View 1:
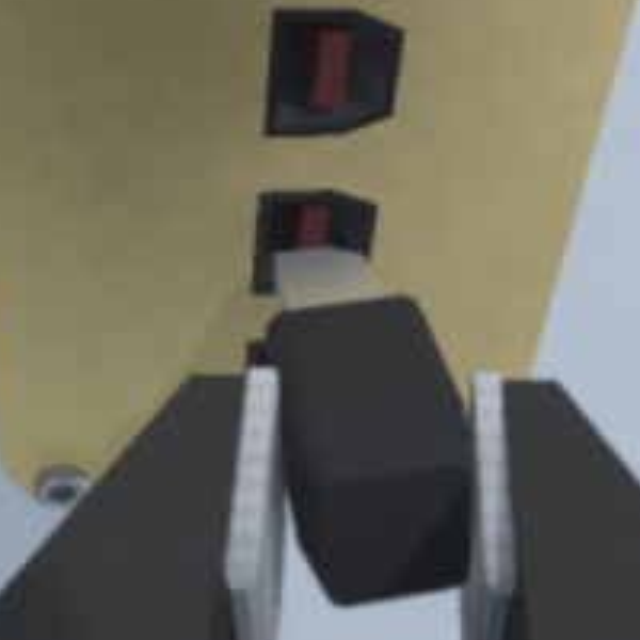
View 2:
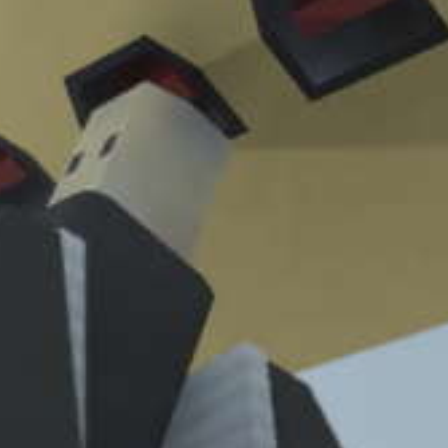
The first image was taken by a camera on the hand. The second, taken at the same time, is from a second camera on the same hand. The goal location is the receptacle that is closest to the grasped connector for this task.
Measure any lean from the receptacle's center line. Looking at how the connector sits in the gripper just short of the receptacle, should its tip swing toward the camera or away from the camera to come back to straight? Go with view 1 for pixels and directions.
Its tip should swing 11° toward the camera.
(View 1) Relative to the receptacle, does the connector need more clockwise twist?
Yes.
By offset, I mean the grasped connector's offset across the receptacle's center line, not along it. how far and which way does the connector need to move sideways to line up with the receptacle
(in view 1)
0.6 mm right
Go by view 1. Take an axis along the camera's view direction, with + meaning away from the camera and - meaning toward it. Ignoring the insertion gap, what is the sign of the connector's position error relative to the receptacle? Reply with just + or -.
+
